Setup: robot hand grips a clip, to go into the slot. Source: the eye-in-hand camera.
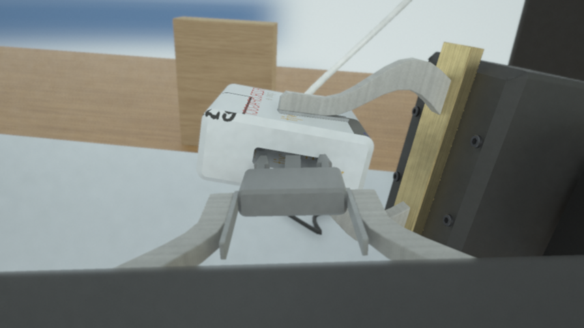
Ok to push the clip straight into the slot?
Not yet. Roll the clip 12 degrees clockwise, as seen from its rear end. Then guide it straight in.
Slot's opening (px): (291, 162)
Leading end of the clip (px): (293, 161)
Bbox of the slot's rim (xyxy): [251, 146, 331, 177]
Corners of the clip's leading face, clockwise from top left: (259, 155), (326, 154), (326, 167), (260, 169)
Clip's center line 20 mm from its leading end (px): (292, 183)
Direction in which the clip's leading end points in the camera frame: [0.01, -0.34, 0.94]
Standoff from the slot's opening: 0.4 mm
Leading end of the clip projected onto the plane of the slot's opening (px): (293, 161)
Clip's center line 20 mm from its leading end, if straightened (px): (294, 183)
